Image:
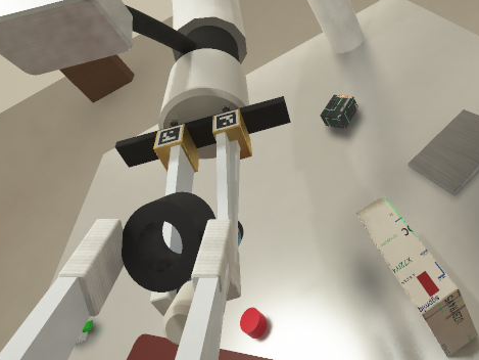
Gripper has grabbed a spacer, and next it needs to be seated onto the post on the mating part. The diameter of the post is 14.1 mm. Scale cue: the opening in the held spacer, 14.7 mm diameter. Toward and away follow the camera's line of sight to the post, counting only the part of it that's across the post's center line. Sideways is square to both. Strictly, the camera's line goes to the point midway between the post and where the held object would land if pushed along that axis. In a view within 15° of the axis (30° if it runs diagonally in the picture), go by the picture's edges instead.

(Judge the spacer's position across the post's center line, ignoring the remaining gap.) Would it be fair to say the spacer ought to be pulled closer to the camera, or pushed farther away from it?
pushed

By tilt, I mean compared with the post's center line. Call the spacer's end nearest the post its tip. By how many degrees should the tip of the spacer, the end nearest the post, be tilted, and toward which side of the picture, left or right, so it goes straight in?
10° to the left
